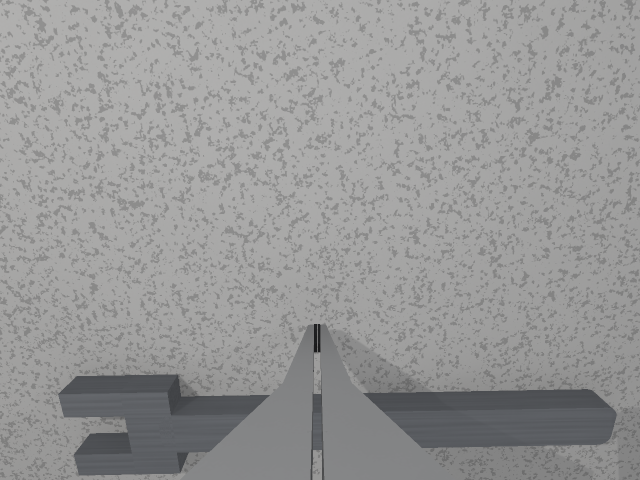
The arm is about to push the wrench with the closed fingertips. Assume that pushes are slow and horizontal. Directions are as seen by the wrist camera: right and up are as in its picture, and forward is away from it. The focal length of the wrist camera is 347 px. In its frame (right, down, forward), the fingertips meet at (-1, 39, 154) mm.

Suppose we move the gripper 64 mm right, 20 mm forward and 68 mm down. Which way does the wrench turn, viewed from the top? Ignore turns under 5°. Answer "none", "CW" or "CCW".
CW

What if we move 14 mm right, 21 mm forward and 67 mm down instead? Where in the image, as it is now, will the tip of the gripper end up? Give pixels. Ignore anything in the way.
(344, 451)
